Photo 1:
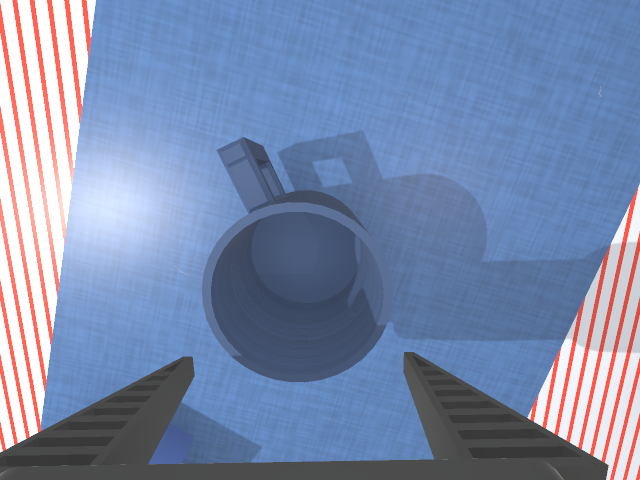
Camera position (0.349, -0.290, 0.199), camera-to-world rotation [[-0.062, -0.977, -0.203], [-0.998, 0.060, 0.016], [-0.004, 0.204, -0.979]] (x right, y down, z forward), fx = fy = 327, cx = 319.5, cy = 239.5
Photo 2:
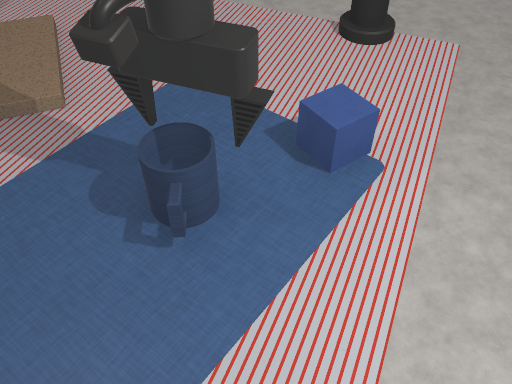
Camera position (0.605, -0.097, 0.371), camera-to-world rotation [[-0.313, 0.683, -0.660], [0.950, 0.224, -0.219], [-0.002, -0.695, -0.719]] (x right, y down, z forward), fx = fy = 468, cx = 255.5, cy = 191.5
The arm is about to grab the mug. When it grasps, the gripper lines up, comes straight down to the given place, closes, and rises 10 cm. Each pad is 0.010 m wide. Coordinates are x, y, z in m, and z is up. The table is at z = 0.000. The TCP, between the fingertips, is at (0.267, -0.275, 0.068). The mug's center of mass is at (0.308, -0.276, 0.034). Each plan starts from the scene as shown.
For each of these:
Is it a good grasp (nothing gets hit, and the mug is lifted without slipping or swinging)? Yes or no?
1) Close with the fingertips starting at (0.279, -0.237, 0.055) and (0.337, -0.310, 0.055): Yes
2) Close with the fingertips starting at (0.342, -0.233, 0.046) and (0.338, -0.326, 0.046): Yes
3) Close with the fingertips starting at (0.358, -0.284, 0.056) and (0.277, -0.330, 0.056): No
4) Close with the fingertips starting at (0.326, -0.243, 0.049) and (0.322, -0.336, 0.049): Yes
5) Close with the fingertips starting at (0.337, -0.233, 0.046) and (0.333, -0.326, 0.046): Yes
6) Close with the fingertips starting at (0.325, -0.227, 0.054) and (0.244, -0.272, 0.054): No
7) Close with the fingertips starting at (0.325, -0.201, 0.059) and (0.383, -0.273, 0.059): No
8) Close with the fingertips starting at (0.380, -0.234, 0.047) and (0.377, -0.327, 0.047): No
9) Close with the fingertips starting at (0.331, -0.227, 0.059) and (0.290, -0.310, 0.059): No
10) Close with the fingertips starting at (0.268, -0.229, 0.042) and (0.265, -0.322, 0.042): No
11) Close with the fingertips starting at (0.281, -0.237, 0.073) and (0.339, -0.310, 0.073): Yes
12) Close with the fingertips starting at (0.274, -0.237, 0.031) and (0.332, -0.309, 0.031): Yes
